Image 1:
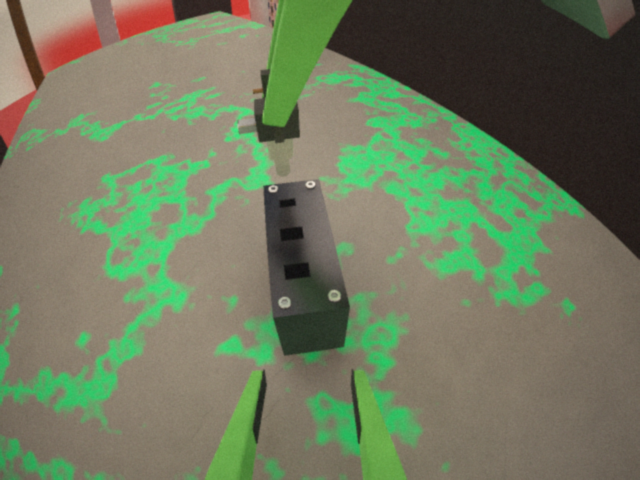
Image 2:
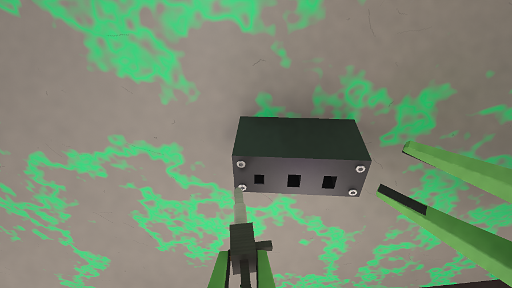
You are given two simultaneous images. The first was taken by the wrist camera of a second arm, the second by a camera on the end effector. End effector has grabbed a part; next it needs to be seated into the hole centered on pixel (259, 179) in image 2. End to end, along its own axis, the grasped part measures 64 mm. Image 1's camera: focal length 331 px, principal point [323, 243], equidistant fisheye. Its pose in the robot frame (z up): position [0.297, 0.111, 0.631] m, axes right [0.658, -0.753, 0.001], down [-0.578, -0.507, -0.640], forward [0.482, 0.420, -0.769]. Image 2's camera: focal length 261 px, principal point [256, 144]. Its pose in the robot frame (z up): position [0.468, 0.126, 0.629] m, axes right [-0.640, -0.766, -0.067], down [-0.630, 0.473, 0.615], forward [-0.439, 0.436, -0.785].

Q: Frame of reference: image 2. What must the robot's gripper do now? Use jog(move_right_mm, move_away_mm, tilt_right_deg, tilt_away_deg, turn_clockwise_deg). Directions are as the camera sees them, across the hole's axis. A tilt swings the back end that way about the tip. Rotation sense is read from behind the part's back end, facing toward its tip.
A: jog(12.4, -1.7, -10, 0, 0)
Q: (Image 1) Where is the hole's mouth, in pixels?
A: [287, 202]
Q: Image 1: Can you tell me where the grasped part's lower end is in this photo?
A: [283, 175]
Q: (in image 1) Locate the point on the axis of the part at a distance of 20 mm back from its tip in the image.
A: [280, 148]
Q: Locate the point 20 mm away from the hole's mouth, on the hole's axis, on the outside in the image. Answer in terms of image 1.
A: [284, 172]
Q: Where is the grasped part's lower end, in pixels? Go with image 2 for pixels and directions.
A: [238, 189]
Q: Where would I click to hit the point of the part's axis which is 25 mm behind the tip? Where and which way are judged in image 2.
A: [240, 224]
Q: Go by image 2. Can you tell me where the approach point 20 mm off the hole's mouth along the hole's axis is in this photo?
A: [257, 204]
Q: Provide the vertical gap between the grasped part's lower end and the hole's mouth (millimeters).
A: 8.5
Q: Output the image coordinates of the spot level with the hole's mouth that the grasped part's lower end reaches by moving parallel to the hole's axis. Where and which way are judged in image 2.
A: [239, 179]
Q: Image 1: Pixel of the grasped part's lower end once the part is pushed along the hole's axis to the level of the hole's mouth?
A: [285, 187]
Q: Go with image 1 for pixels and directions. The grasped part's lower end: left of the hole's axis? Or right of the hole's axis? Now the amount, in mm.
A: 0.5 mm left
